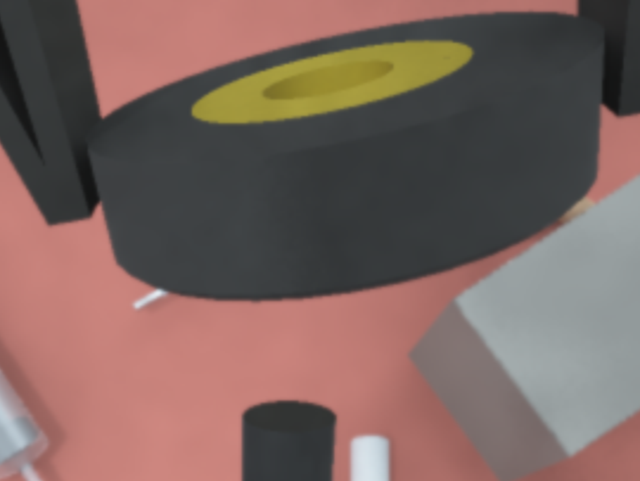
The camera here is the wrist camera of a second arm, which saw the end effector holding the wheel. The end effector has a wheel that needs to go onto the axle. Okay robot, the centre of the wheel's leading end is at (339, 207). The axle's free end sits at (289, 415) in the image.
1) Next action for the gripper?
Swing the wheel's tail end 9° to the right and 10° away from the viewer, pivoting on its leading end. Shift the wheel 3.5 mm to the left and 0.7 mm away from the viewer. Then push it straight on.
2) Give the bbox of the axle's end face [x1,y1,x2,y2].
[242, 400, 336, 432]
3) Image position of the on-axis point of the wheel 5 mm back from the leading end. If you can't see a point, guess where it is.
(333, 143)
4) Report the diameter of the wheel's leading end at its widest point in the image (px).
488
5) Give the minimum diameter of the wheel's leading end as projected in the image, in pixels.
151
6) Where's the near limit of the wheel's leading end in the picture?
(349, 298)
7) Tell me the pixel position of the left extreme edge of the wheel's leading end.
(119, 244)
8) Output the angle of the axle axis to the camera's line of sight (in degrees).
70
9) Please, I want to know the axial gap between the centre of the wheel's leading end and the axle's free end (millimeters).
18.1
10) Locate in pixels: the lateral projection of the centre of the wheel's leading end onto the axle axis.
(296, 206)
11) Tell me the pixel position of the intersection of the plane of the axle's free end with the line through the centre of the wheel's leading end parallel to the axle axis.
(328, 419)
